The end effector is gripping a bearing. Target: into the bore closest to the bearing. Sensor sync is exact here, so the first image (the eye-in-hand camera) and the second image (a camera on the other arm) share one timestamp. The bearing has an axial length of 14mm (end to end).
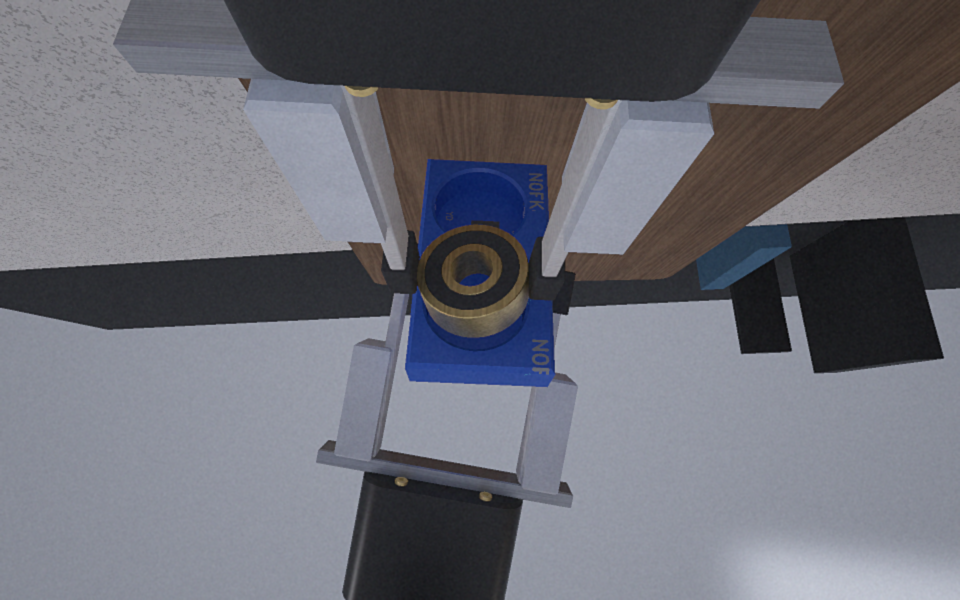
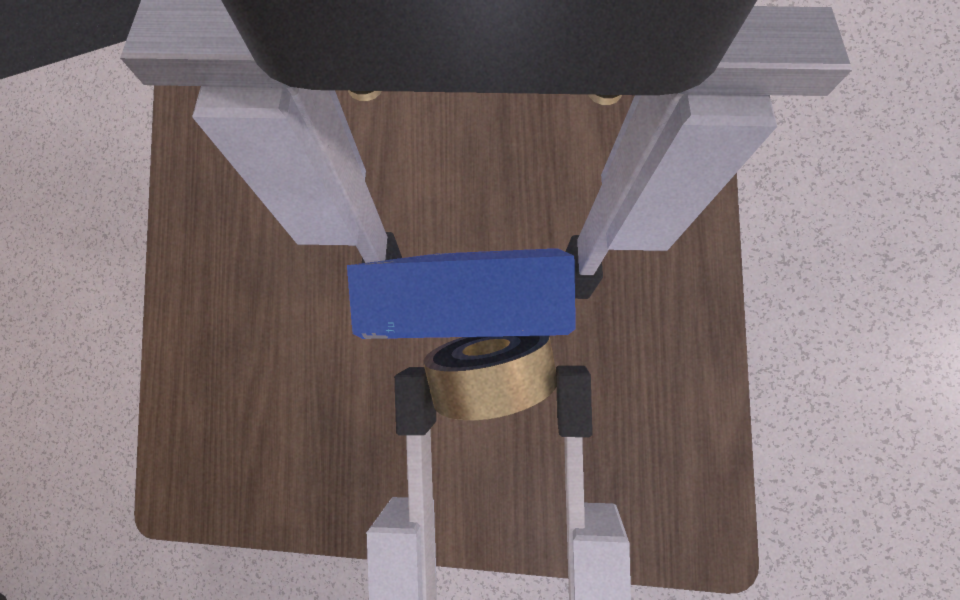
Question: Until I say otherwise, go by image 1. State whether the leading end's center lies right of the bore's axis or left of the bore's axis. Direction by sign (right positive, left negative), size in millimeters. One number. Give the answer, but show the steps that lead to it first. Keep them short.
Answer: Leading end at (476, 290), bore at (476, 300)
Gap along the axis ≈ 8.3 mm
Pushed straight in, it lands at (476, 300)
Its miss has a component of 0.0 px left
Scale that way ≈ 2.69 px/mm
Offset = 0.0 / 2.69 = 0.0 mm
Answer: 0.0
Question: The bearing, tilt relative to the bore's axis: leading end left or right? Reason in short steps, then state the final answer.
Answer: Leading end at (476, 290)
10 mm back along its center line: (473, 274)
If it were straight, that would be at (477, 276)
The difference has a component of 4.5 px left
At about 2.98 px/mm, that's 4.5 / 2.98 = 1.5 mm
Its back end leans asin(1.5 / 10) = 9° that way, so its leading end points right
Answer: Right
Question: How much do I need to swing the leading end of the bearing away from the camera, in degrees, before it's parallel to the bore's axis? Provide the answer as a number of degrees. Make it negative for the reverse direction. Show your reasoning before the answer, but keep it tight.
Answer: Leading end at (476, 290)
10 mm back along its center line: (473, 274)
If it were straight, that would be at (477, 276)
The difference has a component of 1.9 px away from the camera
At about 2.6 px/mm, that's 1.9 / 2.6 = 0.7 mm
Its back end leans asin(0.7 / 10) = 4° that way, so its leading end points towards the camera
Answer: 4
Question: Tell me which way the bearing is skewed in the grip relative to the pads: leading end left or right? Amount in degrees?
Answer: 9 degrees right
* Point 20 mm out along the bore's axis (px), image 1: (477, 274)
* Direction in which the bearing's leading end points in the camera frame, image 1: [0.11, 0.51, 0.86]
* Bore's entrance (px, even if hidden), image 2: (484, 318)
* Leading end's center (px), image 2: (486, 346)
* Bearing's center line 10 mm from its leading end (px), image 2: (492, 378)
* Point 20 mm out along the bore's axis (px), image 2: (487, 385)
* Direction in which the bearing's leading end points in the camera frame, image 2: [-0.20, -0.96, -0.18]
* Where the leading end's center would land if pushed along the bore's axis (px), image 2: (484, 318)
